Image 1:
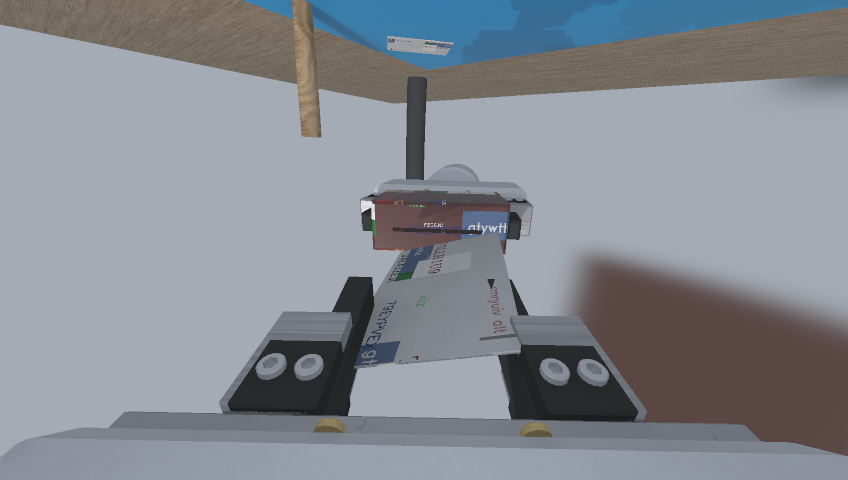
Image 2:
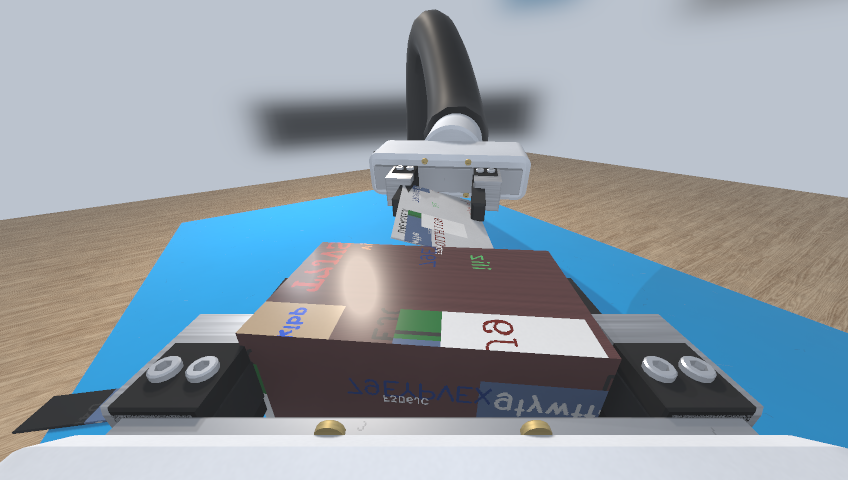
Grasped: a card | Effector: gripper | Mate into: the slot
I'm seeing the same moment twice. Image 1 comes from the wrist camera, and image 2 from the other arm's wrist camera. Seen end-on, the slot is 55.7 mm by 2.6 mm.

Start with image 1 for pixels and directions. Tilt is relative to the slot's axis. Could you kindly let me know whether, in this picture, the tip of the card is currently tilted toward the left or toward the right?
The tip is tilted toward the right.
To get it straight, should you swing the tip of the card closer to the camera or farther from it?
farther
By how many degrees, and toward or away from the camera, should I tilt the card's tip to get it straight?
3 degrees, away from the camera.
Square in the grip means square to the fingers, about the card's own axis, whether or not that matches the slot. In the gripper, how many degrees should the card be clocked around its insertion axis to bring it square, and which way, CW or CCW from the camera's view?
16° CW
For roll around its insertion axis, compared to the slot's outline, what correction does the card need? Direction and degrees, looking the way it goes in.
Clockwise 16°
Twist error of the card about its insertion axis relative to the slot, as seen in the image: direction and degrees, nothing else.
counterclockwise 16°
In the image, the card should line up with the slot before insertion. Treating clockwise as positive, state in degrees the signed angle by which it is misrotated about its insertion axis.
-16°
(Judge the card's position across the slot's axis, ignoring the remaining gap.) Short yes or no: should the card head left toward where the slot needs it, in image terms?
Yes
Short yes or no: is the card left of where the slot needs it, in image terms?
No
